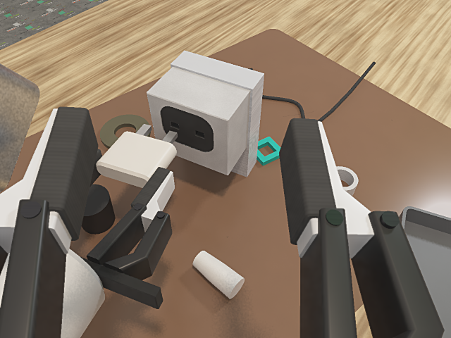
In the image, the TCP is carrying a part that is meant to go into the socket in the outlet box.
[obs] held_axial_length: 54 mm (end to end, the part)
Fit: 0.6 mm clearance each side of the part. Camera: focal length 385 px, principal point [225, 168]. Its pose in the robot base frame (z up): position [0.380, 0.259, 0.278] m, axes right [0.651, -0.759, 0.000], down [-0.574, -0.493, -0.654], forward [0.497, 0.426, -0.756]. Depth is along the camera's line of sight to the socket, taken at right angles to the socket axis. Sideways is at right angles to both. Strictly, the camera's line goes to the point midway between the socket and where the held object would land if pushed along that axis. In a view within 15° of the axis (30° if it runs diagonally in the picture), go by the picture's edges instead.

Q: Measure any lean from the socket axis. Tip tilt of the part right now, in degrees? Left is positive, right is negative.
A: +2°

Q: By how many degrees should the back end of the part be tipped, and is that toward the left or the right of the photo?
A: 2°, toward the left.

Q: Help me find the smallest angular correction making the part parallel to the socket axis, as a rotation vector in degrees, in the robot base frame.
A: [1, -4, -5]

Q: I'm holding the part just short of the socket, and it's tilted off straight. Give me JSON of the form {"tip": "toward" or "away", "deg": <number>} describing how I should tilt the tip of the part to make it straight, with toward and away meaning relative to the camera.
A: {"tip": "toward", "deg": 6}

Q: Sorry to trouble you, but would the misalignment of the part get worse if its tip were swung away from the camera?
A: Yes

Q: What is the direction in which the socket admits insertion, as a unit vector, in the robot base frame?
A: [0.97, 0.24, 0.00]

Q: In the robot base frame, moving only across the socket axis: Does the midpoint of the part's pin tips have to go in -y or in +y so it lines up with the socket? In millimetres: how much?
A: -y, 17.2 mm

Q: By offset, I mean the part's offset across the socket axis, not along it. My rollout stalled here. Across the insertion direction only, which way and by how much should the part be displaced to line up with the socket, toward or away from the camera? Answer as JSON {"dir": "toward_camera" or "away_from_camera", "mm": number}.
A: {"dir": "toward_camera", "mm": 9.8}

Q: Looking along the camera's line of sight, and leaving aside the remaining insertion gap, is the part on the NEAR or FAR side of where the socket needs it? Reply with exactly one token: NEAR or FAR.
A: FAR

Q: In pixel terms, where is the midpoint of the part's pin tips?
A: [161, 129]

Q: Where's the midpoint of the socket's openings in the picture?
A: [186, 129]

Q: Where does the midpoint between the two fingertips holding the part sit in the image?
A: [131, 167]

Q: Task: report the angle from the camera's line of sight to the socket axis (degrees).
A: 53 degrees

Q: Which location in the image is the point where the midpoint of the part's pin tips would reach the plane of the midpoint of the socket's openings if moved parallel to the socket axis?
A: [167, 123]

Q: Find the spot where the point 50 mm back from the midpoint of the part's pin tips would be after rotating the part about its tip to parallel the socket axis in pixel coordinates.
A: [120, 174]
